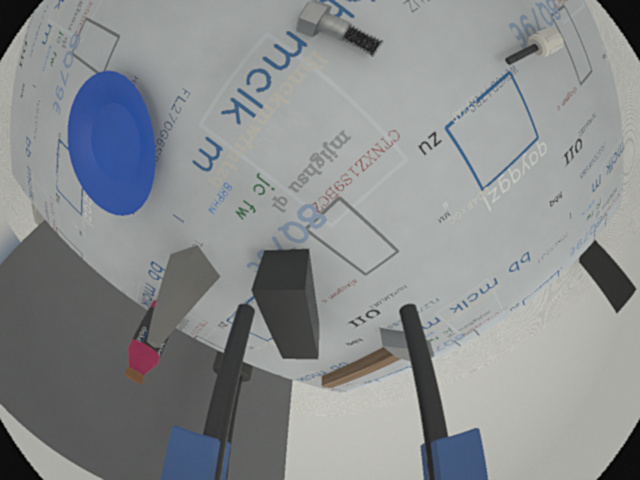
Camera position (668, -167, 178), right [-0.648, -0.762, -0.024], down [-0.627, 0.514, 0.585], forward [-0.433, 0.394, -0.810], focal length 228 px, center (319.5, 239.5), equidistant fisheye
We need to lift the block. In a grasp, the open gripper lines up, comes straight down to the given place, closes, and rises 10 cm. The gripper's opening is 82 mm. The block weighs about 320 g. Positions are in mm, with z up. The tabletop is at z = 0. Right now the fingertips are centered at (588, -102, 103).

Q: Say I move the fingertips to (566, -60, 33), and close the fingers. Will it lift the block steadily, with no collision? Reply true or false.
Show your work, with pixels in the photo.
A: Open fingertips: (263, 276) and (352, 276)
Their height above the table: 33 mm
Way in: a finger hits the block at (255, 296).
Answer: false

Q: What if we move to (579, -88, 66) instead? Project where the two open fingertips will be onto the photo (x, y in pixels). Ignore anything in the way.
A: (264, 282) and (377, 282)

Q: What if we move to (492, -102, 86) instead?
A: (350, 346) and (438, 338)
